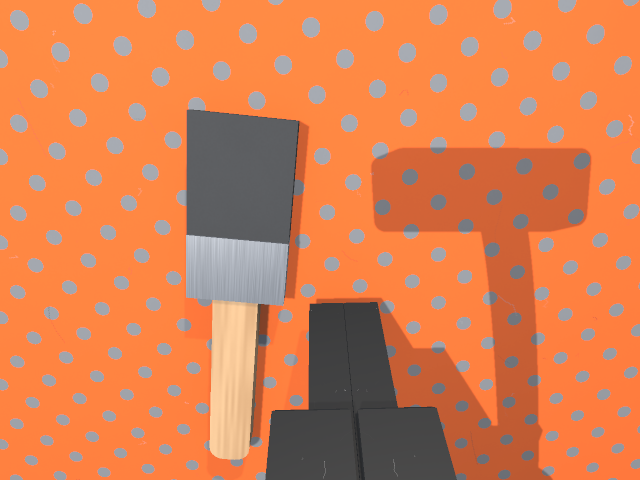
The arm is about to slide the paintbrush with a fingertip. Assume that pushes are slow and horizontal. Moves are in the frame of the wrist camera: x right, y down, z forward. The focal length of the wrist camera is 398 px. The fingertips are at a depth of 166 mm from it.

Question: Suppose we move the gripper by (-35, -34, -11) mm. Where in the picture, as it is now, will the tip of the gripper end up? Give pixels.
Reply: (254, 229)

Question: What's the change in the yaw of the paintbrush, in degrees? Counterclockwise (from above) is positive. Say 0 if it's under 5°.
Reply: 16

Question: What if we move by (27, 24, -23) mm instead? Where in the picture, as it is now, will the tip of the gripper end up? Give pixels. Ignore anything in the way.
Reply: (421, 387)
